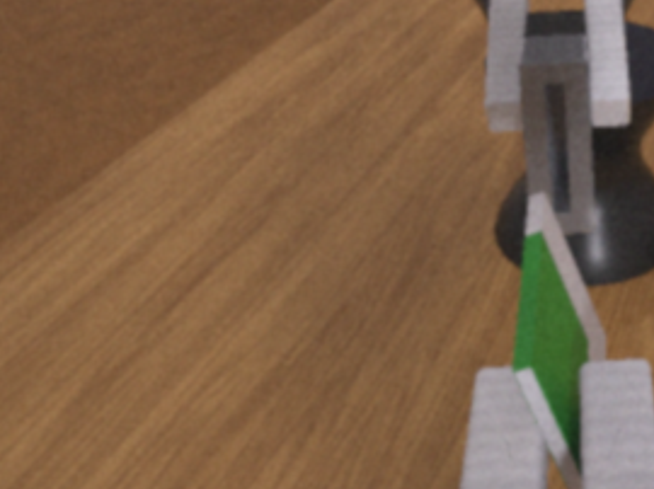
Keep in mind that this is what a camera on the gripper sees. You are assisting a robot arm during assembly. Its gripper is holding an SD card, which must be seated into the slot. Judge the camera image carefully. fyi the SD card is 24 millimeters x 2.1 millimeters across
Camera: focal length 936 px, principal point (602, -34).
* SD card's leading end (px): (568, 267)
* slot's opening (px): (558, 150)
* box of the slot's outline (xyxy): [544, 84, 570, 213]
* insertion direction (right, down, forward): [-0.03, -0.26, 0.97]
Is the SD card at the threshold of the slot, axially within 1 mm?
no
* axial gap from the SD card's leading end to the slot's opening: 42.7 mm
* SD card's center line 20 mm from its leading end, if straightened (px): (567, 367)
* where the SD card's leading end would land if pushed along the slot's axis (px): (568, 130)
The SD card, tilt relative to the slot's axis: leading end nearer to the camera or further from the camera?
nearer
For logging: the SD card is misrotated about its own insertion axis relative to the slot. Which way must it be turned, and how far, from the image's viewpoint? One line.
clockwise 17.0 degrees
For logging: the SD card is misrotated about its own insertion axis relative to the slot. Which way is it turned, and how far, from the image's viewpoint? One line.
counterclockwise 17.0 degrees
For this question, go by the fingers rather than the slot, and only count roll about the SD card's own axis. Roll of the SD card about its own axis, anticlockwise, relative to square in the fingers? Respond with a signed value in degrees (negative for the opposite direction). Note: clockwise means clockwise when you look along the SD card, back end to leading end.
17.0
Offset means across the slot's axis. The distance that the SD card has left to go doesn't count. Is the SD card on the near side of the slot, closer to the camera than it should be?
Yes
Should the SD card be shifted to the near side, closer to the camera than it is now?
No
